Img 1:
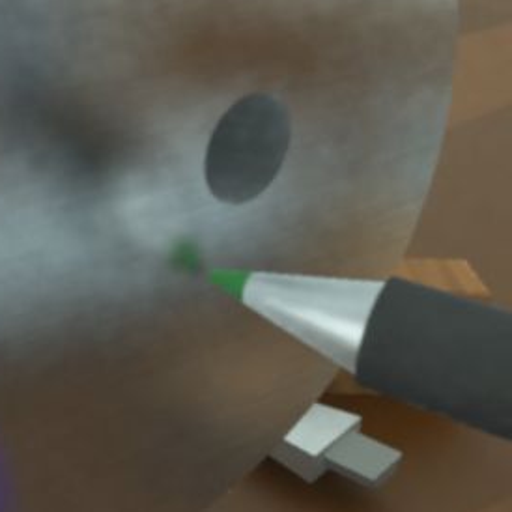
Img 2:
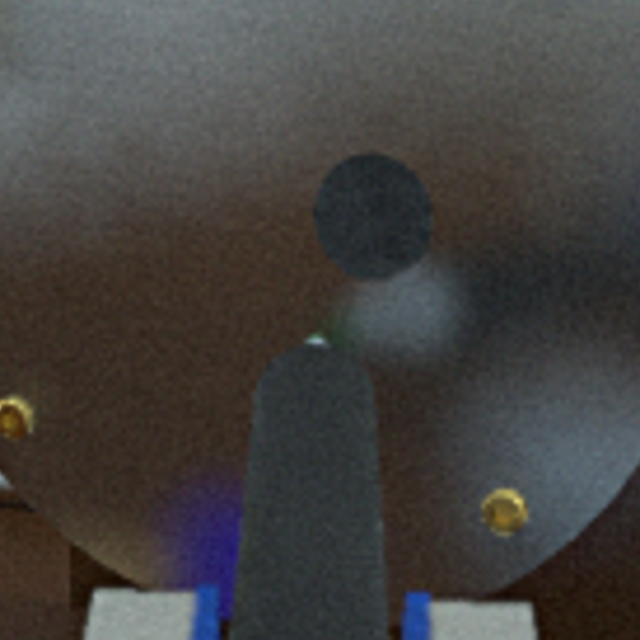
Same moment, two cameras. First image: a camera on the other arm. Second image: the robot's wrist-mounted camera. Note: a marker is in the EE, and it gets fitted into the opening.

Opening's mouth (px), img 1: (248, 149)
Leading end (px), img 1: (210, 274)
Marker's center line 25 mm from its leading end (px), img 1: (423, 346)
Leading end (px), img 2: (315, 341)
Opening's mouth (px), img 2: (372, 218)
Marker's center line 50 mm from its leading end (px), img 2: (311, 517)
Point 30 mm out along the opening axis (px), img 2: (278, 278)
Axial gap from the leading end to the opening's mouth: 1 mm
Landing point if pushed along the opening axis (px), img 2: (318, 339)
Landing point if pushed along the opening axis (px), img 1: (204, 271)
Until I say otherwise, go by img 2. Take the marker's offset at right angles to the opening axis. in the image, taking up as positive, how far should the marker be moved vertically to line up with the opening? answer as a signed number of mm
+15 mm
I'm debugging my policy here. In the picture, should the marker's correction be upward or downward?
Upward
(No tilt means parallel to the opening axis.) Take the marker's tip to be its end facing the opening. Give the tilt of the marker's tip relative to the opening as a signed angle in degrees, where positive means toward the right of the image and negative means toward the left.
-19°
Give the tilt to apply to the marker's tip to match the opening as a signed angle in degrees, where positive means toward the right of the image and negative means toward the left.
+19°
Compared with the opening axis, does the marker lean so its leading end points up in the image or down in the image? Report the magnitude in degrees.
Up, 3°
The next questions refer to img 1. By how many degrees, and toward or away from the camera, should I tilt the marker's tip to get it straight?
18 degrees, away from the camera.
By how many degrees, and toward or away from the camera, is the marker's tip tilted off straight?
18 degrees, toward the camera.
